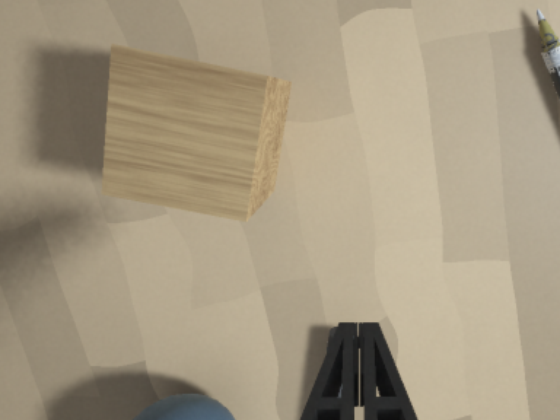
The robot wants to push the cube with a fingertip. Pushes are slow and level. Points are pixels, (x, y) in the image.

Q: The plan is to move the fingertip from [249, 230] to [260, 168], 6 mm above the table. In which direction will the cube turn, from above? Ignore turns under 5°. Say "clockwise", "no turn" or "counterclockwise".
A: counterclockwise
